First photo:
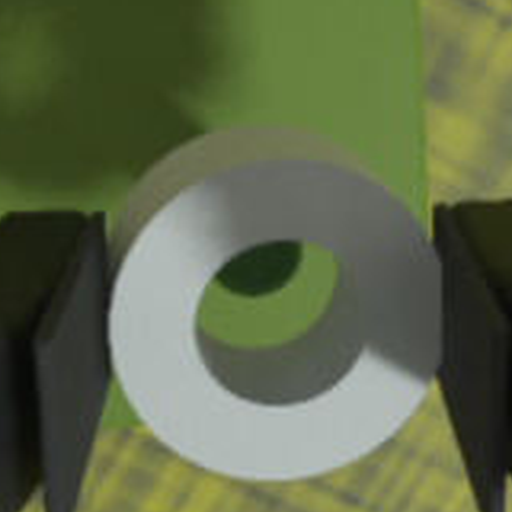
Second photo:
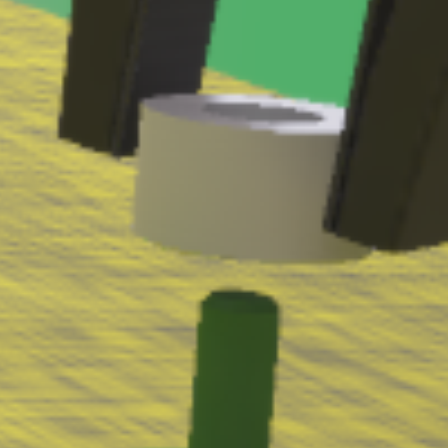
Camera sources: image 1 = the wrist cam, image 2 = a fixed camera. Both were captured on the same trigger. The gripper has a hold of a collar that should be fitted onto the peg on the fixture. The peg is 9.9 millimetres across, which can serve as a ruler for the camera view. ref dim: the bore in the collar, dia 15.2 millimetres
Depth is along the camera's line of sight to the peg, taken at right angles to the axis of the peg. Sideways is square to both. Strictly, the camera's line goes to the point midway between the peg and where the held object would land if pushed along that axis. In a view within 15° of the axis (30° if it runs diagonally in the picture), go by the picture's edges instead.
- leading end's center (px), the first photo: [257, 273]
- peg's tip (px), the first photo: [256, 253]
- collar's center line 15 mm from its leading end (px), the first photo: [280, 322]
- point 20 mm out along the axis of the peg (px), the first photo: [287, 314]
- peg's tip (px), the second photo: [241, 295]
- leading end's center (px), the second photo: [251, 242]
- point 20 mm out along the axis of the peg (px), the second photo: [254, 131]
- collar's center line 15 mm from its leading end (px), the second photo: [262, 119]
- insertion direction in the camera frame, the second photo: [-0.08, 0.99, 0.08]
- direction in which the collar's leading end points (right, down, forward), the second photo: [-0.08, 0.99, 0.08]
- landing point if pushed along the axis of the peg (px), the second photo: [247, 296]
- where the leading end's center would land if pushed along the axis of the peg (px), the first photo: [248, 254]
